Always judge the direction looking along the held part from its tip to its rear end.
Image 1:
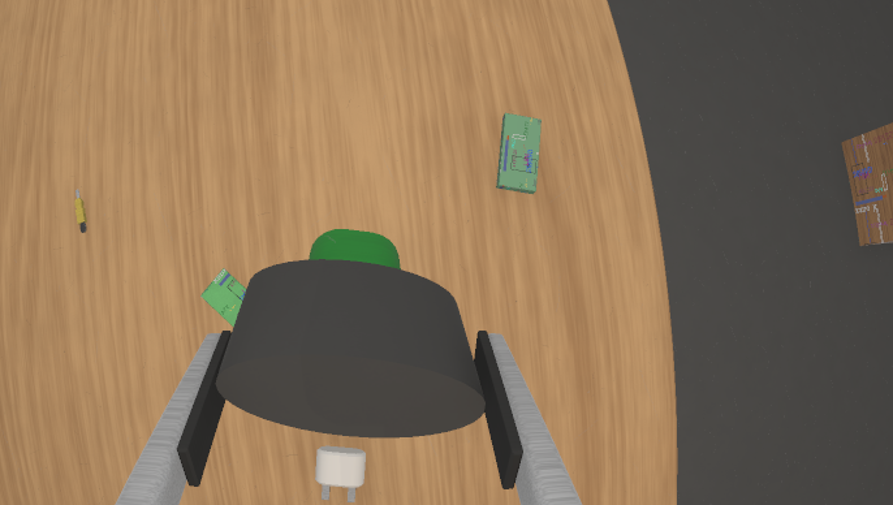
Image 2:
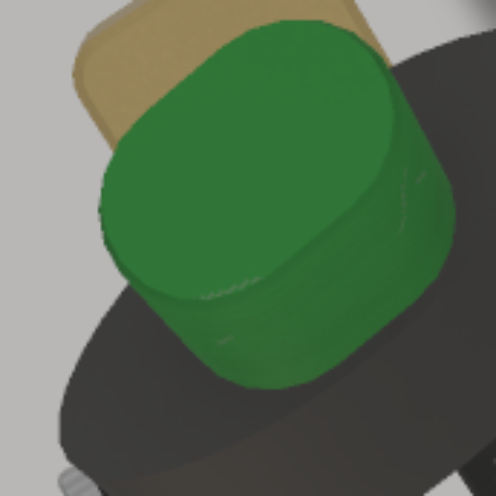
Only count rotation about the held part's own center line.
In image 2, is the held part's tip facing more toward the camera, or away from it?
toward

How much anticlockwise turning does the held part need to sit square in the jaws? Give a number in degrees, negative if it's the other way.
-8
